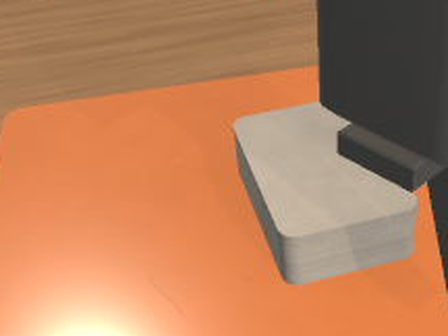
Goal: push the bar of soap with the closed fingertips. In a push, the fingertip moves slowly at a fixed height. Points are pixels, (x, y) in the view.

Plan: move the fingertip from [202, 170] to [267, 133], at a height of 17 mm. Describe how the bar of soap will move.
It slides, and turns clockwise by about 25° (seen from above).
